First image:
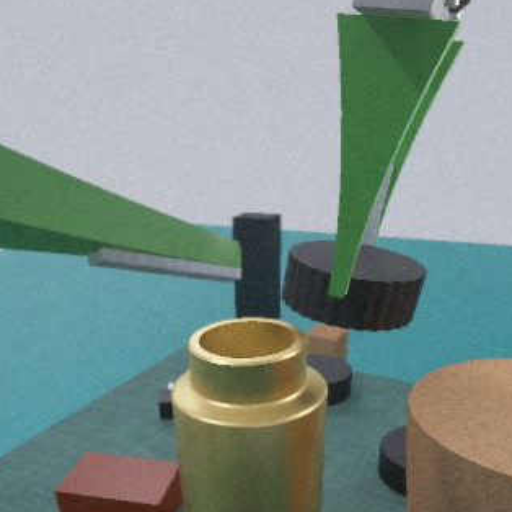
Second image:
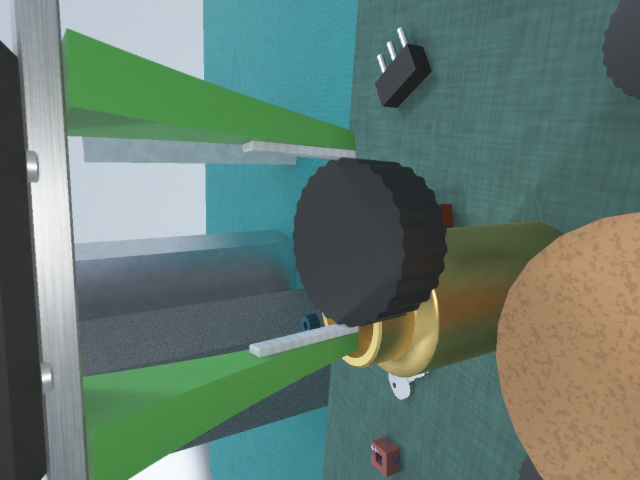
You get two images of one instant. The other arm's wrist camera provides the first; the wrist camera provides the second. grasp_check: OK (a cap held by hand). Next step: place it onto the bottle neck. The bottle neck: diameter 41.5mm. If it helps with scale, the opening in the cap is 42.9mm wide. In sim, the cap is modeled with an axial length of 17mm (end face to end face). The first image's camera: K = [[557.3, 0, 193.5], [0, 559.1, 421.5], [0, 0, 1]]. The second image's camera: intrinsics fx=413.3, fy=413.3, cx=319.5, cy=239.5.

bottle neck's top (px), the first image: (246, 338)
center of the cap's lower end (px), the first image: (345, 304)
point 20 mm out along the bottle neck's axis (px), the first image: (245, 281)
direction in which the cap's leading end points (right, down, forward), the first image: [-0.08, 0.84, 0.54]
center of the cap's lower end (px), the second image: (381, 239)
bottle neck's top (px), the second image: (346, 312)
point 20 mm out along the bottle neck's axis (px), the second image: (299, 321)
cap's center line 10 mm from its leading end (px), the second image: (357, 241)
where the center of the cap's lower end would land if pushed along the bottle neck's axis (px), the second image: (391, 238)
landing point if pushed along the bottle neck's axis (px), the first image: (345, 315)
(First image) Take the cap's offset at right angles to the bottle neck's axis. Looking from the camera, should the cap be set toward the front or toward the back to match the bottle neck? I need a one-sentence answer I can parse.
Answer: It should be set toward the front.
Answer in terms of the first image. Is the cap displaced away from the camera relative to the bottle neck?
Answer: Yes
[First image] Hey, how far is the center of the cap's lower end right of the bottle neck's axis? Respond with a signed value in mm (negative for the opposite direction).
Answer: 35
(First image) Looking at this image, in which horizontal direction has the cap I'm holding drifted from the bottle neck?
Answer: To the right.
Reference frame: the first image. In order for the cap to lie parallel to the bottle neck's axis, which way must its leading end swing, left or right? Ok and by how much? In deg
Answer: 9 degrees right
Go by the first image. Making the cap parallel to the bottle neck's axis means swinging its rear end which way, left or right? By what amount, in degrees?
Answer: 9 degrees left
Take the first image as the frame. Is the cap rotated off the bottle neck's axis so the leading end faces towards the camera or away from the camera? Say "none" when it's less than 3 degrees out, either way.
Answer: none
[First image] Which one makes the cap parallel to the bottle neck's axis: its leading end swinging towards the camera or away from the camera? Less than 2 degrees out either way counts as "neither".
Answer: neither
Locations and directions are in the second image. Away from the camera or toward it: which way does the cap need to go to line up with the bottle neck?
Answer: away
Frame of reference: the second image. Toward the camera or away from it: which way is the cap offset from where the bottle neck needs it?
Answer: Toward
